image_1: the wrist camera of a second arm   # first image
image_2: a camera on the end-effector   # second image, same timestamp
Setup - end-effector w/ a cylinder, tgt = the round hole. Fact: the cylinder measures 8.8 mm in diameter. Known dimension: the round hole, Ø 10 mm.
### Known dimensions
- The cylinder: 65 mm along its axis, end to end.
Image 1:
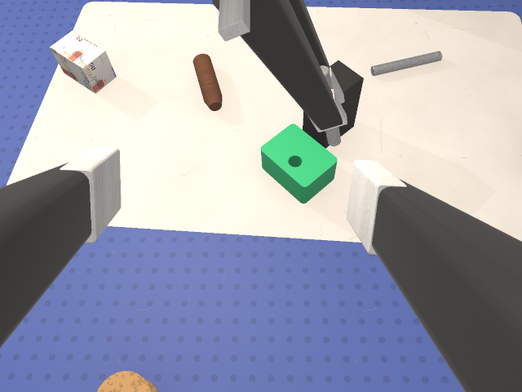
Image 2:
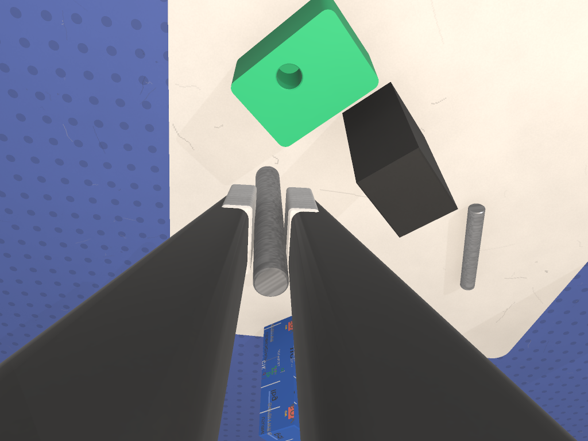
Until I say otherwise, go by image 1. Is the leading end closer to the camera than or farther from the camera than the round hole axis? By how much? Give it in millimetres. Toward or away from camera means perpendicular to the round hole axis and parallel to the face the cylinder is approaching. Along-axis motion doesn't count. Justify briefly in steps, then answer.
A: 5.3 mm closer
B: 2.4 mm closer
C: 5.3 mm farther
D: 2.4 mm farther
Image 1: leading end at [334, 141], round hole at [295, 161]
Image 2: leading end at [267, 176], round hole at [289, 77]
Let g be the gap along the axis, d the offset away from image 1's camera, and s the offset to the right in image 1
s ≈ 26.0 mm
In image 1 it looks 13.9 mm out along the axis: 0.56 g + 0.82 d - 0.06 s = 13.9
In image 2 it looks -8.1 mm across the axis (right is positive): 0.98 d - 0.22 s = -8.1
Solving: g = 31.2 mm, d = -2.4 mm
So: B
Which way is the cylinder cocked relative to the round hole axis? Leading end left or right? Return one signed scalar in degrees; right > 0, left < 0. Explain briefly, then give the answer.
Leading end at [334, 141]
10 mm back along its center line: [332, 132]
If it were straight, that would be at [335, 132]
The difference has a component of 3.1 px left
At about 1.54 px/mm, that's 3.1 / 1.54 = 2.0 mm
Its tail end leans asin(2.0 / 10) = 12° that way, so its leading end points right
So: 12
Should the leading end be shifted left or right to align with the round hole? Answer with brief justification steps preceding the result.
Leading end at [334, 141], round hole at [295, 161]
Gap along the axis ≈ 31.0 mm
Pushed straight in, it lands at [330, 167]
Its miss has a component of 35.6 px right
Scale that way ≈ 1.37 px/mm
Offset = 35.6 / 1.37 = 26.0 mm
So: left
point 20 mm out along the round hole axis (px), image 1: [295, 144]
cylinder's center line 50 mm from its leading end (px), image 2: [269, 250]
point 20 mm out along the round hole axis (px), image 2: [289, 100]
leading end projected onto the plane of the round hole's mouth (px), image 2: [270, 134]
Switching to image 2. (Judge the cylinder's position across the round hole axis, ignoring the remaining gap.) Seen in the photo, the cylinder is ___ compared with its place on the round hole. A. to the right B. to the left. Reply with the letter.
B
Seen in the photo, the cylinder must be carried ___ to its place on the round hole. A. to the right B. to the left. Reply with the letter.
A
